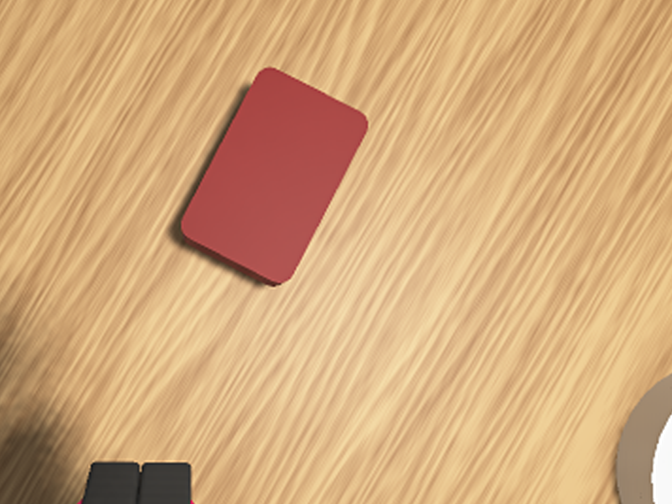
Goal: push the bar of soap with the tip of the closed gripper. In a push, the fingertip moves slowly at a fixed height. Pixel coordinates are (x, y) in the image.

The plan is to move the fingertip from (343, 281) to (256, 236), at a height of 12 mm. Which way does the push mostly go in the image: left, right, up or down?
left

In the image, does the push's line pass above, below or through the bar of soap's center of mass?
Below it

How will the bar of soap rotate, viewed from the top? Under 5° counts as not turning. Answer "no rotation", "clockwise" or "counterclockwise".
clockwise
